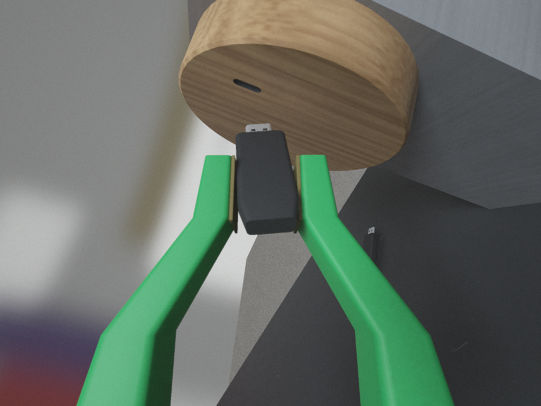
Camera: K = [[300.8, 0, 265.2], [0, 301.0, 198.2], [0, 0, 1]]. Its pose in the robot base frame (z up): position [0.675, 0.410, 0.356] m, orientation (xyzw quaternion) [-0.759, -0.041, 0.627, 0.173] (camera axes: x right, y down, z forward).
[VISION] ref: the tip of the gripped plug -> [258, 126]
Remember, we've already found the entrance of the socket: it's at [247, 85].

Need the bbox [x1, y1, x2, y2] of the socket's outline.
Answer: [233, 78, 261, 92]

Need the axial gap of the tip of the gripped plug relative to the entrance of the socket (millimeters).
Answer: 8.8 mm

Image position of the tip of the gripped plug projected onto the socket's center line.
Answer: [238, 111]

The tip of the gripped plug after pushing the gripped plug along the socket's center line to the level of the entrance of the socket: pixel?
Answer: [266, 102]

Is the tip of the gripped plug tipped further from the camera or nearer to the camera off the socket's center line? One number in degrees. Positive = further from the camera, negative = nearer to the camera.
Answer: 34

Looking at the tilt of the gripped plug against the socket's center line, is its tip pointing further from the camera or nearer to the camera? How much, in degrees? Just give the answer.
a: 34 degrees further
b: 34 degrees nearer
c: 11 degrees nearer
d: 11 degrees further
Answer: a

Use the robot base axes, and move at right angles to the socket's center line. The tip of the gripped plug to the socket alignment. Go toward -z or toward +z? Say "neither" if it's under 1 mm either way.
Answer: +z

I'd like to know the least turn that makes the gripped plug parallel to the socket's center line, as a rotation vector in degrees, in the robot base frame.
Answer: [-13, 0, -34]

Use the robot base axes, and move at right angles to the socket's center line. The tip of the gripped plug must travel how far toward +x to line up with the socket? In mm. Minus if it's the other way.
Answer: 5.3

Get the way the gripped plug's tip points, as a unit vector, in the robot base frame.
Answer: [-0.56, 0.80, 0.21]

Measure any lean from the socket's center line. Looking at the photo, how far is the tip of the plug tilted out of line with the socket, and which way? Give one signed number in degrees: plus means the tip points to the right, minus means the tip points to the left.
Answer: -13°

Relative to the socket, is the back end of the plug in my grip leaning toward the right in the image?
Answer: Yes

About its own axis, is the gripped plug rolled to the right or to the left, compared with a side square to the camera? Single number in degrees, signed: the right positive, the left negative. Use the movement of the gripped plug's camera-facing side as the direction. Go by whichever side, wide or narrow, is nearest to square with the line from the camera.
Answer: 4

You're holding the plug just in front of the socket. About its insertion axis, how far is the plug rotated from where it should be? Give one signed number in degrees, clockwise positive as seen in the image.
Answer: -17°

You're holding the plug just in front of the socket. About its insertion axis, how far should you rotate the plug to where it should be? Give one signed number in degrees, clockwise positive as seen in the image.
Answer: +17°

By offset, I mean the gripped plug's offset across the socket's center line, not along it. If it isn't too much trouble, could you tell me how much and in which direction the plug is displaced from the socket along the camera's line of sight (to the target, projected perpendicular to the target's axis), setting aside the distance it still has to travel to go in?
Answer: 5.4 mm away from the camera

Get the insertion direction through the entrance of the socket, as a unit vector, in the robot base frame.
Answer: [0.00, 1.00, 0.00]
